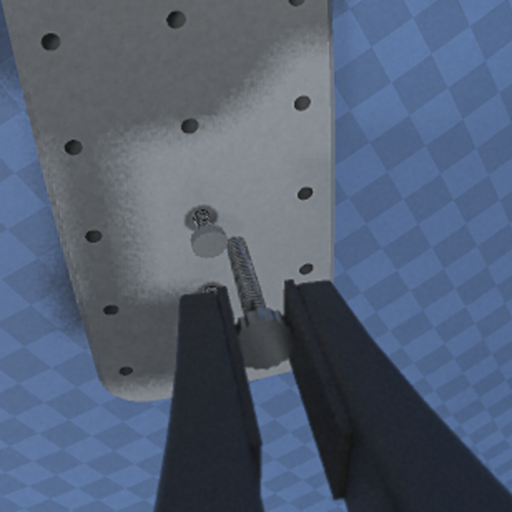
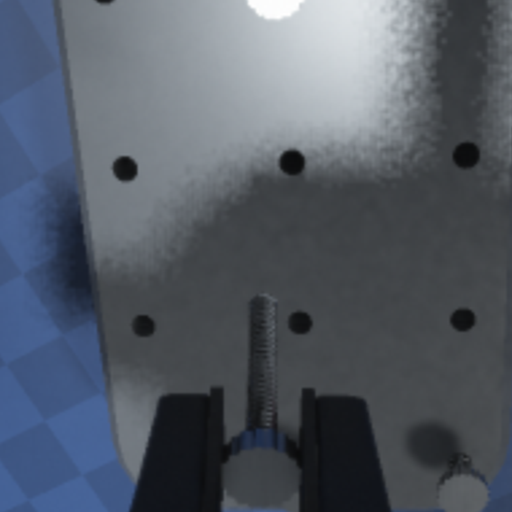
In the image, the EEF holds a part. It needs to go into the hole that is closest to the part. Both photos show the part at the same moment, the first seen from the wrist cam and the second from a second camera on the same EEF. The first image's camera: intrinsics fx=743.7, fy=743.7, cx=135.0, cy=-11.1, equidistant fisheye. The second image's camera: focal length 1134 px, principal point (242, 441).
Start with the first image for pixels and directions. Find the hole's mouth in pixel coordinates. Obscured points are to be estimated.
(189, 126)
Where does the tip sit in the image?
(235, 244)
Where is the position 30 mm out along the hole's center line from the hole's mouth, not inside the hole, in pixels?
(224, 222)
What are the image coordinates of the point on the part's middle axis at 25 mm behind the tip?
(263, 340)
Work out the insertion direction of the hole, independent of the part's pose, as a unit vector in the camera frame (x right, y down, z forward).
[-0.12, -0.35, 0.93]
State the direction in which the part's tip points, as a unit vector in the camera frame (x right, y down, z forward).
[0.00, -0.13, 0.99]
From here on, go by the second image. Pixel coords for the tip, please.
(263, 304)
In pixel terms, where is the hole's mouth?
(292, 162)
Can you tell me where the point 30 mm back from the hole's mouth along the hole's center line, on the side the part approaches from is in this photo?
(268, 228)
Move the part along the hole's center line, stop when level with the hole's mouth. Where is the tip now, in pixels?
(296, 197)
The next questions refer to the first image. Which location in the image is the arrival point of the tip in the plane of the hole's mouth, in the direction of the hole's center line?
(185, 105)
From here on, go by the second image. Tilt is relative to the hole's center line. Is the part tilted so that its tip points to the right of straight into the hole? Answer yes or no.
no
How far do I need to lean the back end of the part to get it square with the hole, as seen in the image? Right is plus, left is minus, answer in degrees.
-9°
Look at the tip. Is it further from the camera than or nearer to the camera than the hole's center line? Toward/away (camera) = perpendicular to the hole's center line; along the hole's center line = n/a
Further
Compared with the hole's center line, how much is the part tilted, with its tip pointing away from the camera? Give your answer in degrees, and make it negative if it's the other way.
-12
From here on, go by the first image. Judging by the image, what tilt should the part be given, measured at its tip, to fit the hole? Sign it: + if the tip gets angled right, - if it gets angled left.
-2°
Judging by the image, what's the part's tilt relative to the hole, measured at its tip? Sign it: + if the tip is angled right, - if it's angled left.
2°
